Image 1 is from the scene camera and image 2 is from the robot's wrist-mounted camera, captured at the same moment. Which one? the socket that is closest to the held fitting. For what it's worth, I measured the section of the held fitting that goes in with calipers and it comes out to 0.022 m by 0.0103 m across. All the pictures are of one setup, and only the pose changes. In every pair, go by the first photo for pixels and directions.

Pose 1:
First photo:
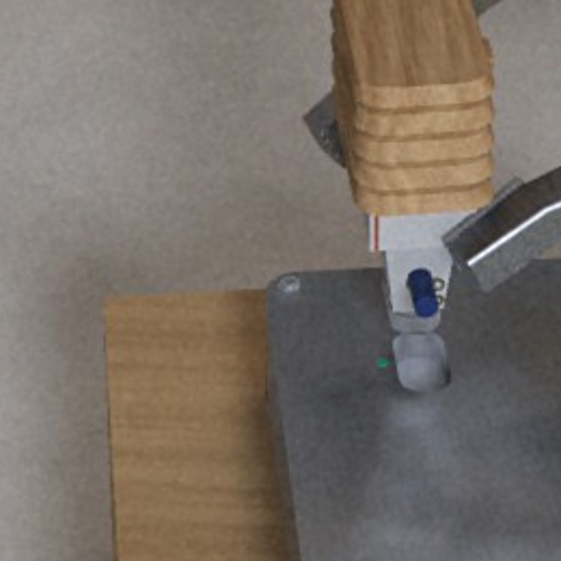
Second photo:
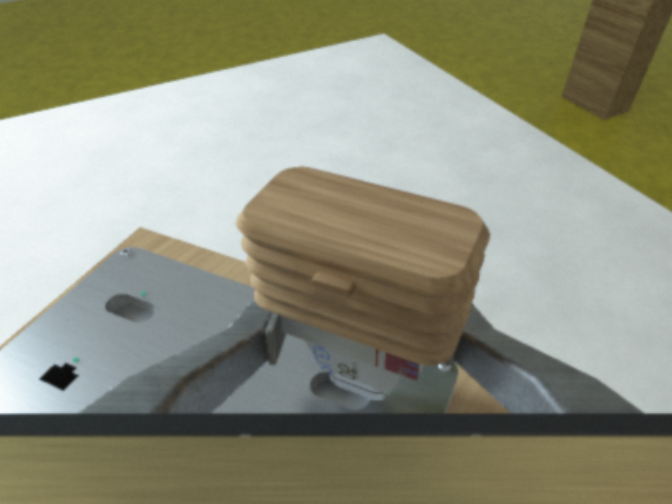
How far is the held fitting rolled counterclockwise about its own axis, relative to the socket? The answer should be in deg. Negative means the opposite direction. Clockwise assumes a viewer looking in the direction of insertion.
0
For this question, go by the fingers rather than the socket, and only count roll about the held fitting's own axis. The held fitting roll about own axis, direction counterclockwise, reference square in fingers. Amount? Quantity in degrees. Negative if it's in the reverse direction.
-24
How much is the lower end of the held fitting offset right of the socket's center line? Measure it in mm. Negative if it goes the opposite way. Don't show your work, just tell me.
-2.4
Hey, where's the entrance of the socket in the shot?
(421, 361)
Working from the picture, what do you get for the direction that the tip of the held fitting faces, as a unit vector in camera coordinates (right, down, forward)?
[-0.01, 0.87, 0.49]

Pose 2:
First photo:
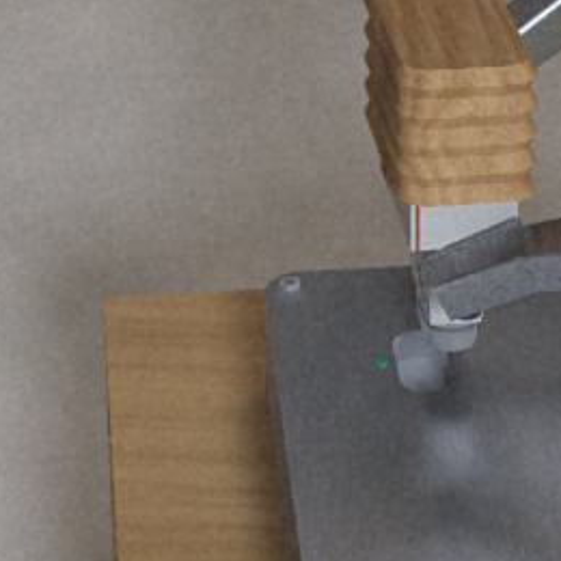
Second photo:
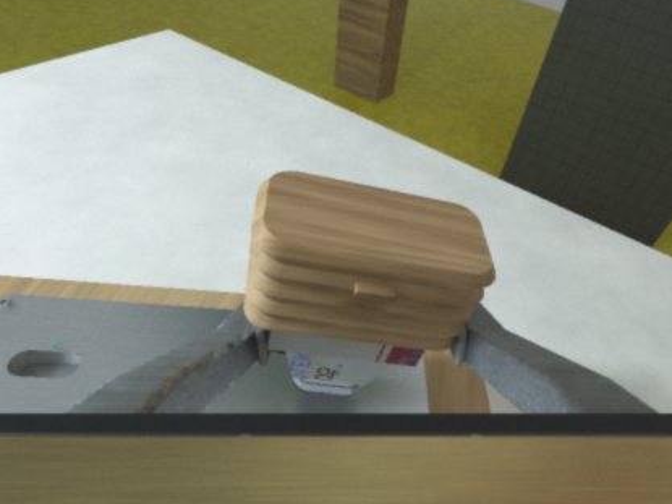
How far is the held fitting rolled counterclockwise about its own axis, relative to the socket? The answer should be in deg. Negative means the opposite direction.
2
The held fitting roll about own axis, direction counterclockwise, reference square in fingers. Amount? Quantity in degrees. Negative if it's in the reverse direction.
2
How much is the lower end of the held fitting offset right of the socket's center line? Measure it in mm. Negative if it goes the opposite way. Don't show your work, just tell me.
4.8
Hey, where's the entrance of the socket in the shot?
(421, 361)
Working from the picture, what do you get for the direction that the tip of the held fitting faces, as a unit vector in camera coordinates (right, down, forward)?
[-0.01, 0.93, 0.36]

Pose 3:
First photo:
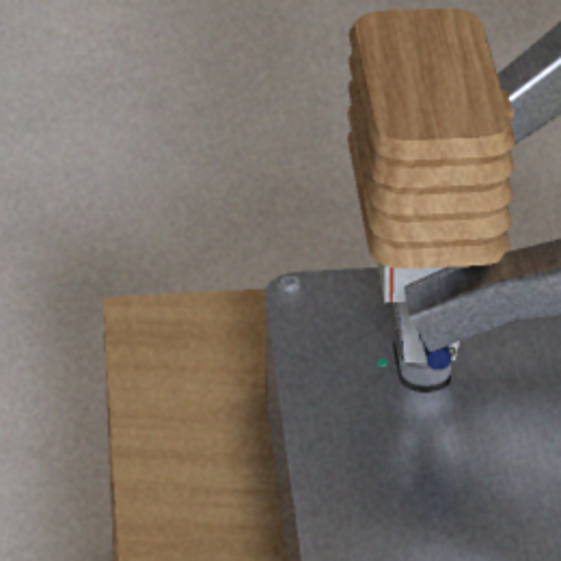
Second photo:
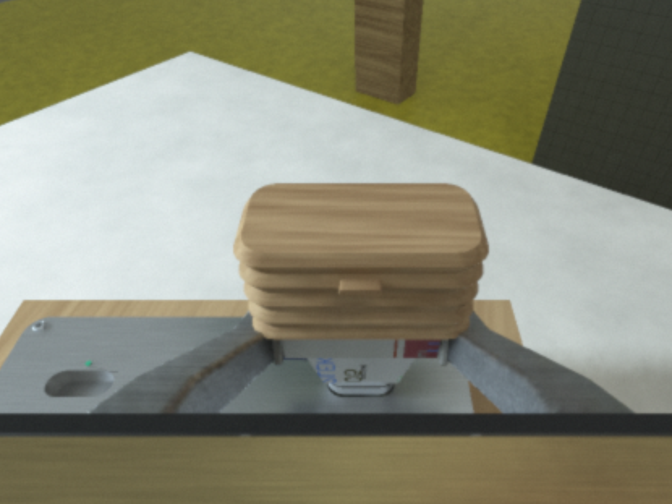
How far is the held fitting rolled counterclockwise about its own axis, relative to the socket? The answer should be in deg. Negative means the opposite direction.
0
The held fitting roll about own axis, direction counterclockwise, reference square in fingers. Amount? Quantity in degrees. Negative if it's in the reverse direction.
0
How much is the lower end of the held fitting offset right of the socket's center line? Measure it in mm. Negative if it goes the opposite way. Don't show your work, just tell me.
0.1
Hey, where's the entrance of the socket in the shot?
(421, 361)
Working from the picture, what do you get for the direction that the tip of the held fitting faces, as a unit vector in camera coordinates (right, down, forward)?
[-0.04, 0.87, 0.49]

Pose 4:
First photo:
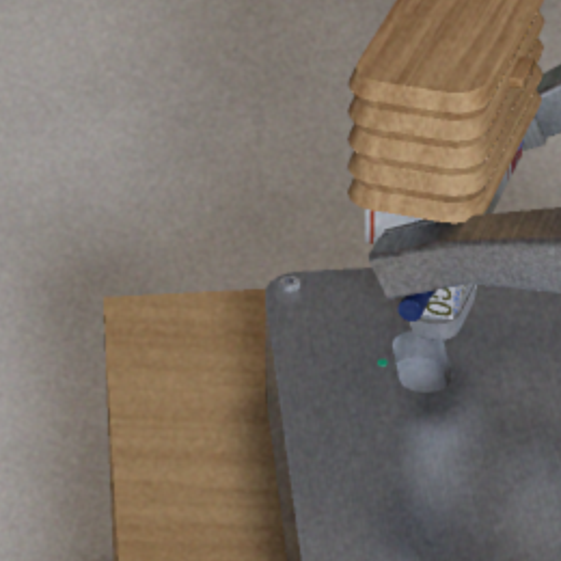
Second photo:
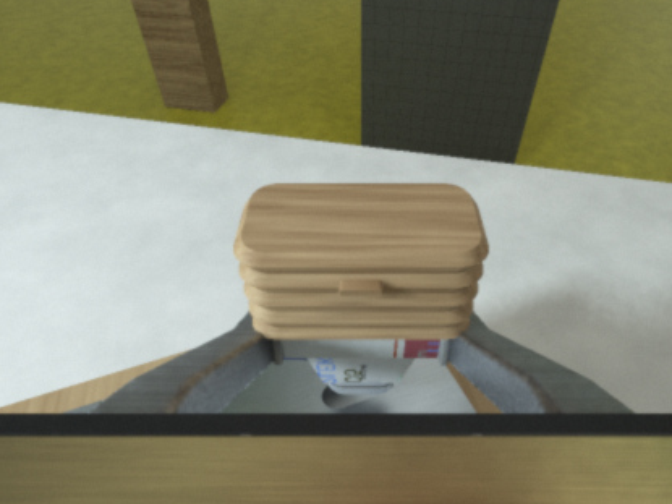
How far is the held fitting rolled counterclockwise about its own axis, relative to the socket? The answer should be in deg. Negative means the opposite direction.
-23
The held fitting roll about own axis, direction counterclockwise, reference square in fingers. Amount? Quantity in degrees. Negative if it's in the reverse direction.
0
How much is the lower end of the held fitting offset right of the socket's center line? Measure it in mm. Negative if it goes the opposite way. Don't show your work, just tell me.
4.2
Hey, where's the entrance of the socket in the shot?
(421, 361)
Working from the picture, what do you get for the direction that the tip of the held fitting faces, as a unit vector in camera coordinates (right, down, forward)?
[-0.03, 0.87, 0.49]

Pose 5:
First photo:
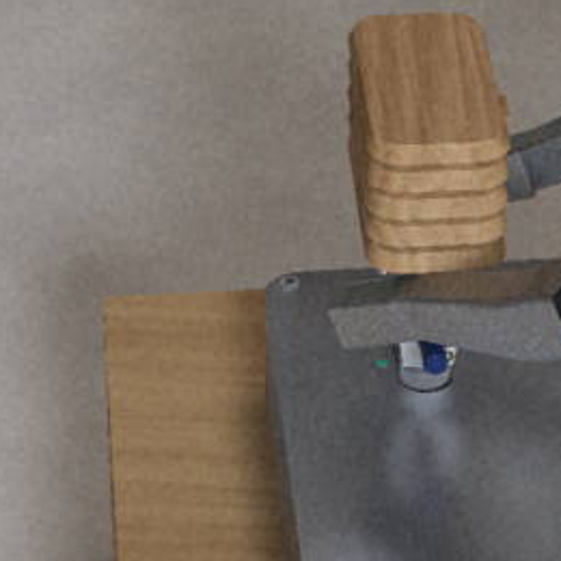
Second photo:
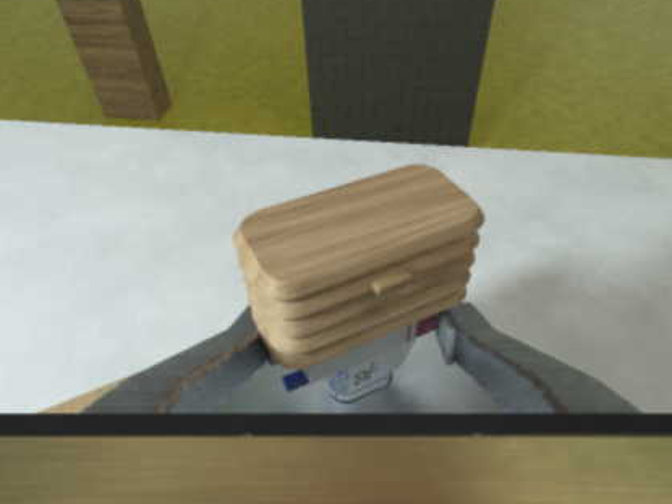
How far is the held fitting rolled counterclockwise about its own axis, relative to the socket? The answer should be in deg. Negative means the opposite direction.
-1
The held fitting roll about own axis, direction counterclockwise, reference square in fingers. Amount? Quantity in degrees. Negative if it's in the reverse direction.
28
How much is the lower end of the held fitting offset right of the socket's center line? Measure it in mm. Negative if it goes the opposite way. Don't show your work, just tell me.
-0.1
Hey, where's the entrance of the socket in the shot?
(421, 361)
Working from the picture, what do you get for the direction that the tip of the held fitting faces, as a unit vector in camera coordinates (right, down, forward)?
[-0.03, 0.87, 0.49]

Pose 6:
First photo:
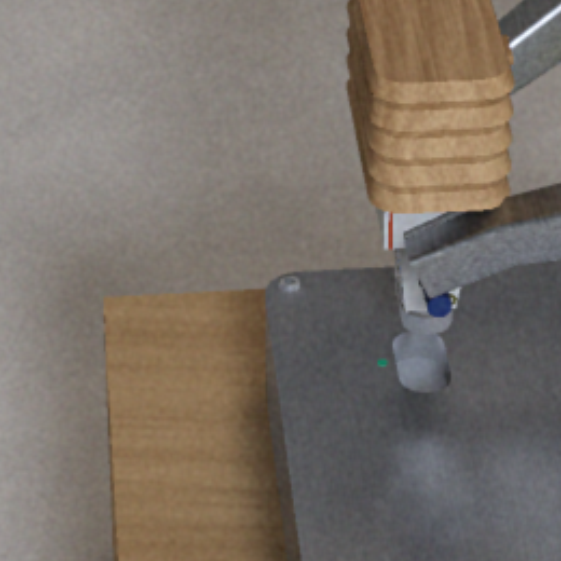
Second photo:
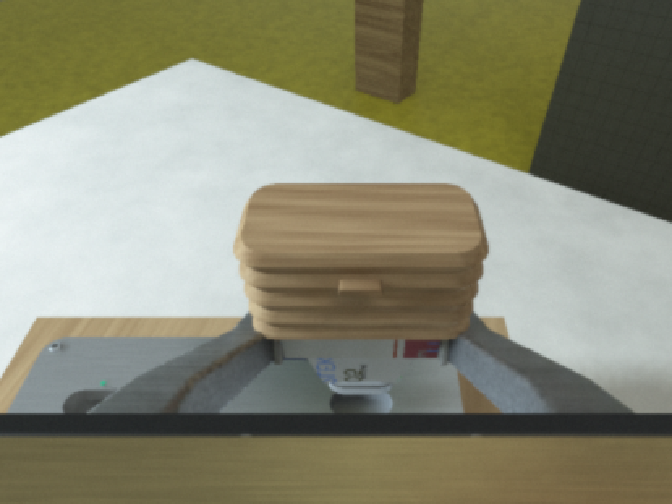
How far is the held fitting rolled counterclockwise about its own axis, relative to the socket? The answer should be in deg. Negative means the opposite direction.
0
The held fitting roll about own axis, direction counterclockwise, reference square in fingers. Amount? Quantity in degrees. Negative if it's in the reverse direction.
0
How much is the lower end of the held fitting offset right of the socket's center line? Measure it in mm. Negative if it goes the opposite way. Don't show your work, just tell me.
0.0
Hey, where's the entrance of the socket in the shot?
(421, 361)
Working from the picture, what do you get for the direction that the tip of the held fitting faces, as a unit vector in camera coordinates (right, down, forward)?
[-0.03, 0.87, 0.49]
